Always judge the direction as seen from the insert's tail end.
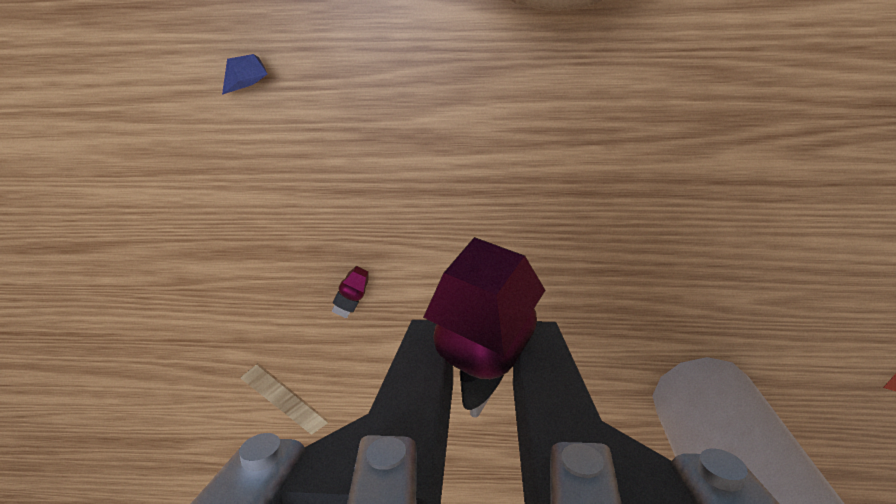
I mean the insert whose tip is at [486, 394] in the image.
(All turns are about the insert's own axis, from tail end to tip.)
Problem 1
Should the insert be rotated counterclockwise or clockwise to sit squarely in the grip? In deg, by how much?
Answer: counterclockwise, 29.3 degrees

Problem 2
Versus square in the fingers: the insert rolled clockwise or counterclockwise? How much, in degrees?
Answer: clockwise, 29.3 degrees
